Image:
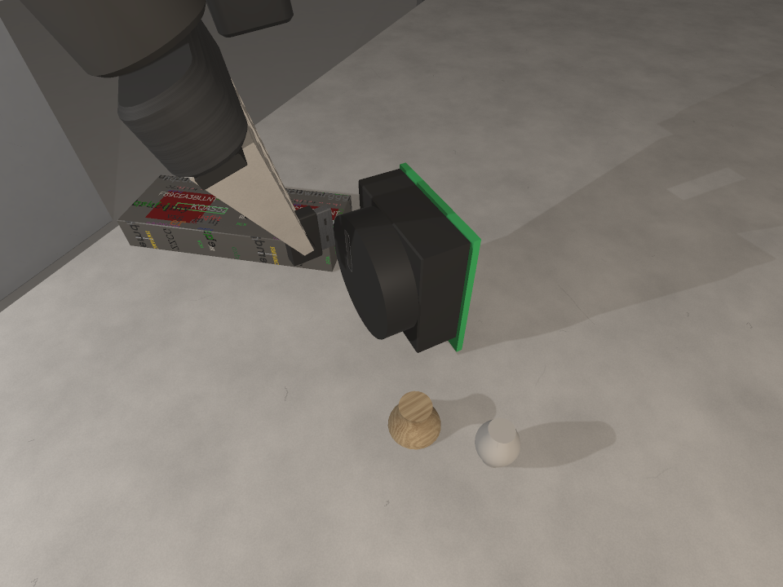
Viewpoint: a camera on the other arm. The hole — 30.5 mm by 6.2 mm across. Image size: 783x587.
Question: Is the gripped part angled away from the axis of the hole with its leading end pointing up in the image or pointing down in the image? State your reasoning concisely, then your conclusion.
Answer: Leading end at (331, 225)
10 mm back along its center line: (317, 230)
If it were straight, that would be at (316, 229)
The difference has a component of 1.1 px down in the image
At about 1.63 px/mm, that's 1.1 / 1.63 = 0.7 mm
Its back end leans asin(0.7 / 10) = 4° that way, so its leading end points up in the image
Answer: Up
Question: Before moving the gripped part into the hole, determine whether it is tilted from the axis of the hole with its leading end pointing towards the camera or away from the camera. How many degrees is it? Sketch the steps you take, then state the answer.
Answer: If it were straight, the gripped part would be seen about 77° from end-on
It's seen about 72° from end-on
Its back end leans 77 - 72 = 5° towards the camera, so its leading end points away from the camera
Answer: Away, 5°
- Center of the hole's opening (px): (348, 251)
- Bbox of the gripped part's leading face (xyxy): [326, 203, 335, 245]
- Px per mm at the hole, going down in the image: 1.6
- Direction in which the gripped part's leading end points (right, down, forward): [0.84, -0.40, 0.37]
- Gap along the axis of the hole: 3.6 mm
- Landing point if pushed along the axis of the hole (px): (336, 223)
